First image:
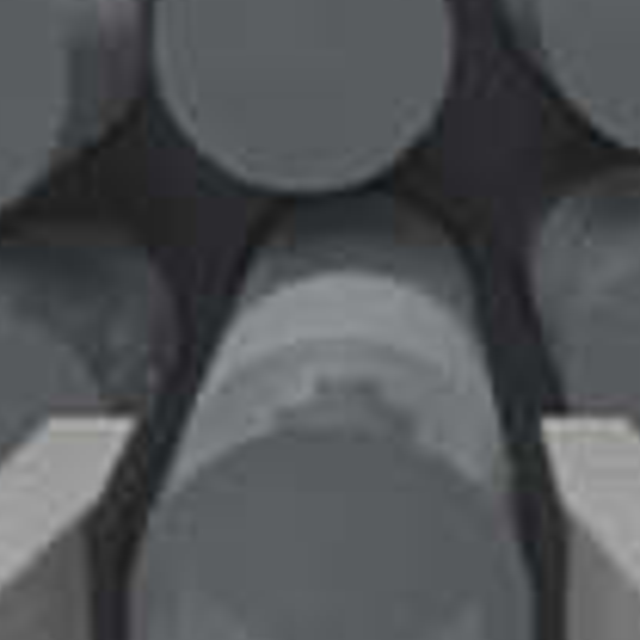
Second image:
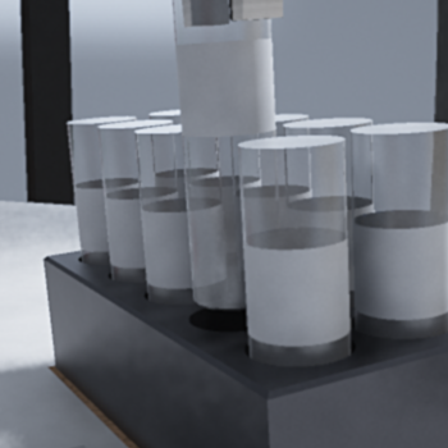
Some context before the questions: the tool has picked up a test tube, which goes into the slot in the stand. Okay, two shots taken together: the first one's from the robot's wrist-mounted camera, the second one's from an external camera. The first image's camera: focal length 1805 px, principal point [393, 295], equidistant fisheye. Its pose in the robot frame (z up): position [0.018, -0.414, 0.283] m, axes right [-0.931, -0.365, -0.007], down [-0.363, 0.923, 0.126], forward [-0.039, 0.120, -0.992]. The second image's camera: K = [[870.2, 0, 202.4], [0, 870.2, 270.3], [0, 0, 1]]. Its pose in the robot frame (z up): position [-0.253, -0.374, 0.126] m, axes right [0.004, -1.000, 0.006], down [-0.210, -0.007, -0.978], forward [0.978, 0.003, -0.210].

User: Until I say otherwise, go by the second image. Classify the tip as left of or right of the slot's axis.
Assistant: right
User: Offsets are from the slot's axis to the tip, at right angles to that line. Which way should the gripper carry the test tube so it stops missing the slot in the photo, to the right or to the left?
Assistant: It should carry it to the left.
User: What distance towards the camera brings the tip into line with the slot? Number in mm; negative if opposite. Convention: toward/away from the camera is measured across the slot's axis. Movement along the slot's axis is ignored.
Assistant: -0.7
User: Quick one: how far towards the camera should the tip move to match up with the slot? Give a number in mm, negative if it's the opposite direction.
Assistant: -0.7
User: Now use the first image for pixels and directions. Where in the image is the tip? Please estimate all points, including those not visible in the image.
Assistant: [358, 303]
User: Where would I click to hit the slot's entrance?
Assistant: [352, 295]
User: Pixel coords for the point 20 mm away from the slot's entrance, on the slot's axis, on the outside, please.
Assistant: [349, 330]
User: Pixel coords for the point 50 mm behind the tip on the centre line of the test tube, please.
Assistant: [348, 410]
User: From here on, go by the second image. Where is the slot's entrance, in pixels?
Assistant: [237, 316]
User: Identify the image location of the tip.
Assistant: [238, 298]
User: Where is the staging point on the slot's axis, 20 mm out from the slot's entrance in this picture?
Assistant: [233, 255]
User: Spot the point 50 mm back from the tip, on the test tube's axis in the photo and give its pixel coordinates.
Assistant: [228, 138]
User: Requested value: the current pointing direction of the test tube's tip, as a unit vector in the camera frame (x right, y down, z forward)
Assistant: [0.07, 0.97, 0.24]
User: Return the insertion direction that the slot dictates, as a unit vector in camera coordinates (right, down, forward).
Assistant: [0.07, 0.97, 0.24]
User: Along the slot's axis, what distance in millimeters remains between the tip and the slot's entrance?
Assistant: 6.1 mm
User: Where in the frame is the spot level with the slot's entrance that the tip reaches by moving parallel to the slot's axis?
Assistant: [239, 316]
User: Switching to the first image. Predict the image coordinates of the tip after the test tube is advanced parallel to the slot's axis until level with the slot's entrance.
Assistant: [359, 293]
